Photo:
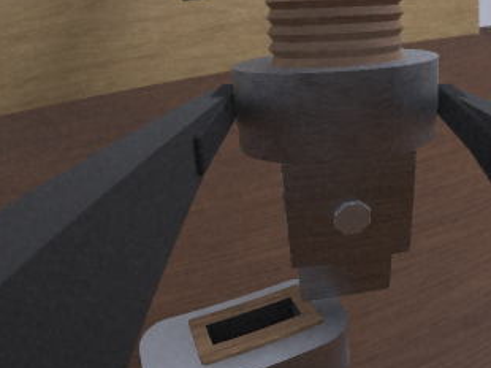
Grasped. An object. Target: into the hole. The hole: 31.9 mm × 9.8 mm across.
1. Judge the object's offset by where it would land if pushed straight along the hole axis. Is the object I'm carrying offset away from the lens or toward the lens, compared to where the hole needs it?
It's offset away from the lens.
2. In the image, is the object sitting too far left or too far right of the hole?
Right
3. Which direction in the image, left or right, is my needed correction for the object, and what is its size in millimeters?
Left, 33.0 mm
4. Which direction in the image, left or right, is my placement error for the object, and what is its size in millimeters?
Right, 33.0 mm
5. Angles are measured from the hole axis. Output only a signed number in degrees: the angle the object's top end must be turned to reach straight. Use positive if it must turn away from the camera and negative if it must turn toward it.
-2
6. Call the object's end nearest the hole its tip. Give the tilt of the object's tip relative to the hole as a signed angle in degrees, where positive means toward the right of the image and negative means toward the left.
-3°
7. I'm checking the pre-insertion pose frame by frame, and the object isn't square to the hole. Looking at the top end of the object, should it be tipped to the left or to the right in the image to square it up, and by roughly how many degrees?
To the left, about 3°
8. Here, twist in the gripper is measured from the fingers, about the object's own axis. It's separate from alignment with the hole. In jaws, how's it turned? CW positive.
-8°
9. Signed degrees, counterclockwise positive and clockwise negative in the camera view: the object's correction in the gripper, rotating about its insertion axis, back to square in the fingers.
-8°
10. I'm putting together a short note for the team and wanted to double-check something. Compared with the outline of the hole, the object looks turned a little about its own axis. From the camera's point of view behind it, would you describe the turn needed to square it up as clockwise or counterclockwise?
Counterclockwise
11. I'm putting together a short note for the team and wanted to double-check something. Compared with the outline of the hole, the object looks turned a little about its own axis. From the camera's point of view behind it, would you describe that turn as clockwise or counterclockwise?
Clockwise
